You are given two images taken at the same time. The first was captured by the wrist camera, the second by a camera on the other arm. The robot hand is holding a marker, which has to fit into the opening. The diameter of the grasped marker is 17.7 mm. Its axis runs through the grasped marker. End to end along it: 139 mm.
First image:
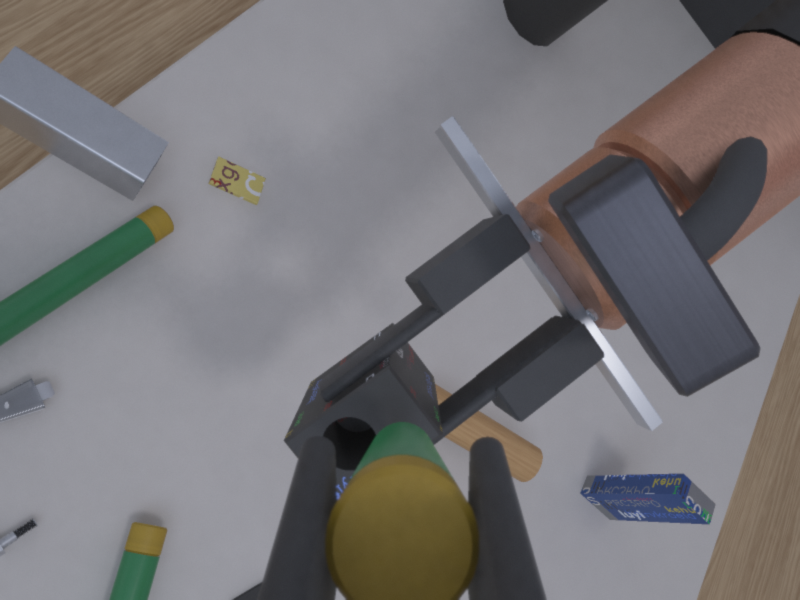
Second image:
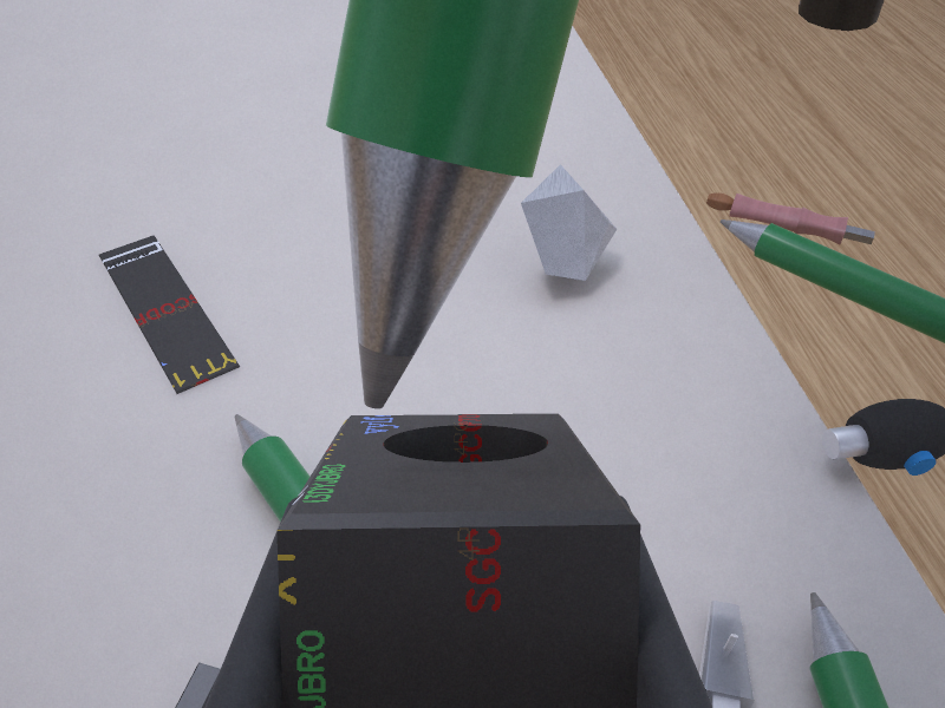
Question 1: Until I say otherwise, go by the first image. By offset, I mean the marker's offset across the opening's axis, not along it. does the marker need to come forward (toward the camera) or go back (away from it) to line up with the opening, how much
back, 3.4 mm
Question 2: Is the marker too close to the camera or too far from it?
Too close
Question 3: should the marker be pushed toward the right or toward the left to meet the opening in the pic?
toward the left
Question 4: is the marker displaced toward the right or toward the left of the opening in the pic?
toward the right
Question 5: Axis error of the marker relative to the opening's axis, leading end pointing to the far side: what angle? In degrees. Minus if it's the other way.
17
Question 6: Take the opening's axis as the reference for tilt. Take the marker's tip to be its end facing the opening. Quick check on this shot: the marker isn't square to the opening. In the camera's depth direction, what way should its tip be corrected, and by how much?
Toward the camera, 17°
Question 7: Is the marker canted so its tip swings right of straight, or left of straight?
Right
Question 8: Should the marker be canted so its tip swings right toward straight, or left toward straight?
Left
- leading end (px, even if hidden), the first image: (402, 447)
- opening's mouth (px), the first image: (349, 444)
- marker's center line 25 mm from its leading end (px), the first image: (402, 454)
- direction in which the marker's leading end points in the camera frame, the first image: [0.00, 0.13, 0.99]
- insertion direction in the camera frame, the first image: [0.00, -0.17, 0.99]
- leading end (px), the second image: (373, 404)
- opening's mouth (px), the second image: (465, 441)
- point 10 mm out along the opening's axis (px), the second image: (465, 352)
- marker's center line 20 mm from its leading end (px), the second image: (421, 191)
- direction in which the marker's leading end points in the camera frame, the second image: [-0.24, 0.93, 0.28]
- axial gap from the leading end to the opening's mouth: 6.9 mm
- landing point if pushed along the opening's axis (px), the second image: (375, 478)
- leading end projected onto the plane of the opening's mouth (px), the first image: (402, 439)
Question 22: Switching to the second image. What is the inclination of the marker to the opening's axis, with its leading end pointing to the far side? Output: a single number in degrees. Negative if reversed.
11
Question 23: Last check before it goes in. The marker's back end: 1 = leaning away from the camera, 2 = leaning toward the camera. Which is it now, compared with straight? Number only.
2
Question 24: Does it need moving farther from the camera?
Yes.
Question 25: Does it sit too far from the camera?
No.
